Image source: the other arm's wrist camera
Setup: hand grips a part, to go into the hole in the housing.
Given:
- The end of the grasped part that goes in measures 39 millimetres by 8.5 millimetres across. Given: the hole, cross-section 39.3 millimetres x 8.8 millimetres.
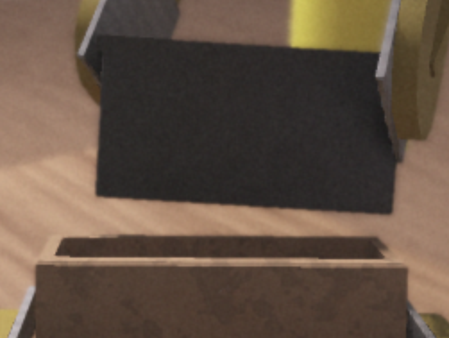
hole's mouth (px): [217, 247]
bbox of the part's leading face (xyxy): [93, 187, 394, 216]
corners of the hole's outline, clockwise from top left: [62, 237], [368, 239], [387, 259], [53, 256]
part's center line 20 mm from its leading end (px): [251, 52]
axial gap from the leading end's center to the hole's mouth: 3.6 mm
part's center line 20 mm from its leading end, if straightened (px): [243, 52]
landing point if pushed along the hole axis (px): [240, 227]
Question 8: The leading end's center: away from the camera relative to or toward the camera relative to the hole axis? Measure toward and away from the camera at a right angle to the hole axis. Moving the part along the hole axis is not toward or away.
away
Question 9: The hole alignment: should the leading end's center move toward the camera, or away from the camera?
toward
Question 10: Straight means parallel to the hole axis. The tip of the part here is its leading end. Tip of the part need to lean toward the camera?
No
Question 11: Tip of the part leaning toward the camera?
Yes
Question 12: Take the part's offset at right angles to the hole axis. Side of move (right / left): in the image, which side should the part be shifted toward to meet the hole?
Left
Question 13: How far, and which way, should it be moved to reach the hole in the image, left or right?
2.9 mm left
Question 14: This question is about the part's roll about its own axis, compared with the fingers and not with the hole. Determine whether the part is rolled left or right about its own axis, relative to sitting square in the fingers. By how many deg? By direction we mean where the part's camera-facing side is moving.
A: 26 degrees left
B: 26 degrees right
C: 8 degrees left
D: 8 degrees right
B
